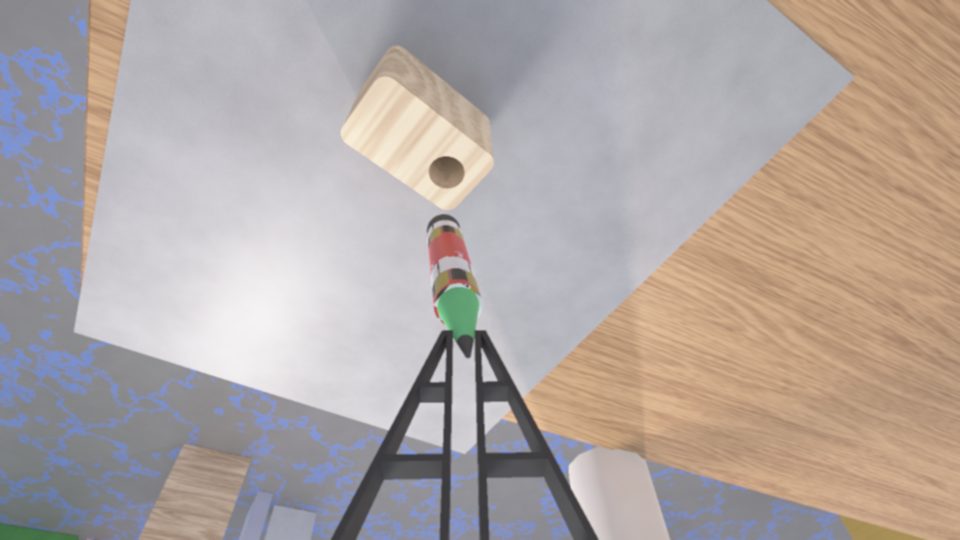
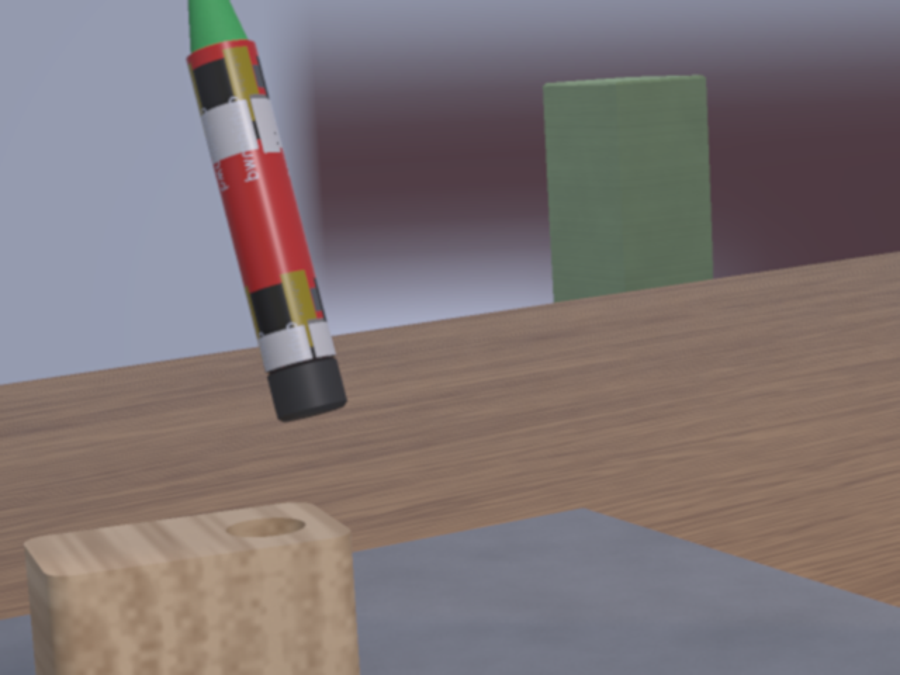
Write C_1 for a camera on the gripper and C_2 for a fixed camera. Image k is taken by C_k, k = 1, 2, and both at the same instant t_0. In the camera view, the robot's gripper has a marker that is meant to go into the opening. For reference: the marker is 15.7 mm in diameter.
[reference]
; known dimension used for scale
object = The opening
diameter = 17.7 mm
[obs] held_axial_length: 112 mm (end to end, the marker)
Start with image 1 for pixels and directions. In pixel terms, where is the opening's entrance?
(446, 172)
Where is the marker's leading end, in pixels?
(443, 229)
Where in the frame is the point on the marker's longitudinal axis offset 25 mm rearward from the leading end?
(446, 247)
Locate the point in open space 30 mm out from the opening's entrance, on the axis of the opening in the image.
(445, 204)
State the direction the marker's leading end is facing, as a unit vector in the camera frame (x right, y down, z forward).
[-0.12, -0.37, 0.92]
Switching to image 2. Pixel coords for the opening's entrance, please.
(265, 527)
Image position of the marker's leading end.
(313, 414)
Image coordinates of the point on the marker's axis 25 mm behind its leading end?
(284, 302)
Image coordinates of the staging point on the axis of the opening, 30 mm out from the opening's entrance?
(256, 393)
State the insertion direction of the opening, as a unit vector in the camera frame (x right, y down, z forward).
[0.06, 0.99, 0.15]
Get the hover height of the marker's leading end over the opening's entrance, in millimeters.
26
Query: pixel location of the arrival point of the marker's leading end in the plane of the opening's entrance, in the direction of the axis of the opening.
(321, 533)
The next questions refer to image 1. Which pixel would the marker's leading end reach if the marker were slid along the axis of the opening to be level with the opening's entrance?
(444, 200)
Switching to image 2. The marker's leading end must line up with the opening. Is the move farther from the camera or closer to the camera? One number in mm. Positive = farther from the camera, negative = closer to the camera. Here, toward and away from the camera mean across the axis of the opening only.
10
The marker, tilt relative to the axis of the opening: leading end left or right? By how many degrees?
10 degrees right
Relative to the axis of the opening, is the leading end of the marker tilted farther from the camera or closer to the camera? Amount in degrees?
14 degrees closer
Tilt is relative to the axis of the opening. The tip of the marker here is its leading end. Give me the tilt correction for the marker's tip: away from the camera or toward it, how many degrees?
Away from the camera, 14°
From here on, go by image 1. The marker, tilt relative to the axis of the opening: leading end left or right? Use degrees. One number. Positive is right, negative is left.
-4
